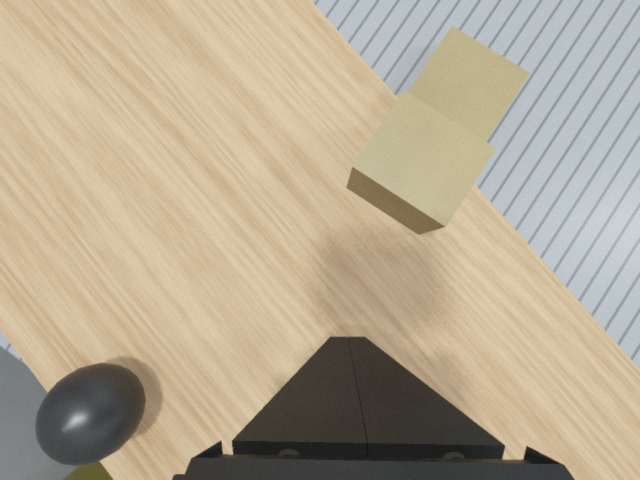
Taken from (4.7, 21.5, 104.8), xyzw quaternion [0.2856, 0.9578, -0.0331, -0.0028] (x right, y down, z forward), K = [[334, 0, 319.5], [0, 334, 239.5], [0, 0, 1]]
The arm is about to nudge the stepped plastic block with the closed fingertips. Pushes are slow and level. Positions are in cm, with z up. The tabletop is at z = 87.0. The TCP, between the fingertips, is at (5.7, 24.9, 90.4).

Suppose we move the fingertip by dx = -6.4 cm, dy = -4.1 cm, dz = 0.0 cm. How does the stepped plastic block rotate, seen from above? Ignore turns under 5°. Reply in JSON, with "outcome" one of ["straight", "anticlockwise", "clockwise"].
{"outcome": "straight"}

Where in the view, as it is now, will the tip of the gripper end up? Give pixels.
(417, 182)

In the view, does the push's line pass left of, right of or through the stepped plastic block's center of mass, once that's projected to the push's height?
Through it

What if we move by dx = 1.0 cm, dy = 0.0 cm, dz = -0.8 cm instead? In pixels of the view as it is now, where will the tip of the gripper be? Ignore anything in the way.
(327, 351)

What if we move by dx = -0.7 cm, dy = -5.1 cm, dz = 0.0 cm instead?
(295, 234)

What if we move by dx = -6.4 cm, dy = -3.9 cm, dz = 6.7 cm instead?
(503, 120)
